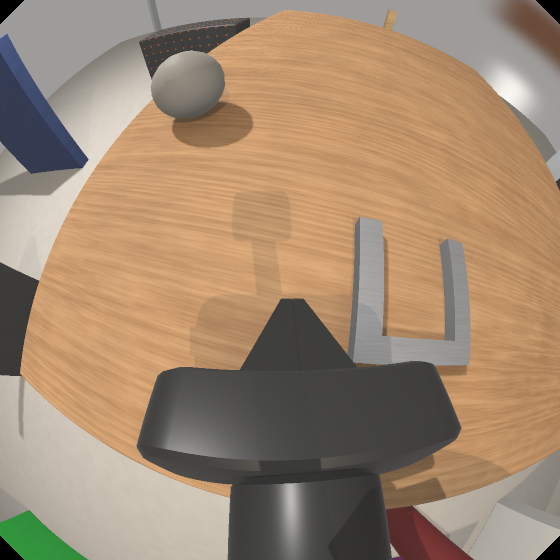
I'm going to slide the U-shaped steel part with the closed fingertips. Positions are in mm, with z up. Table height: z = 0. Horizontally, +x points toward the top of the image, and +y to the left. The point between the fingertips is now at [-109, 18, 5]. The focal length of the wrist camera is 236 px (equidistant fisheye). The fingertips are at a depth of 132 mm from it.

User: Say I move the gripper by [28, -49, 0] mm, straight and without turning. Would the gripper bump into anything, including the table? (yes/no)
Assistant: yes

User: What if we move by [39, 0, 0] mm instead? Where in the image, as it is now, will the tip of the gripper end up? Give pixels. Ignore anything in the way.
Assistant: [290, 238]
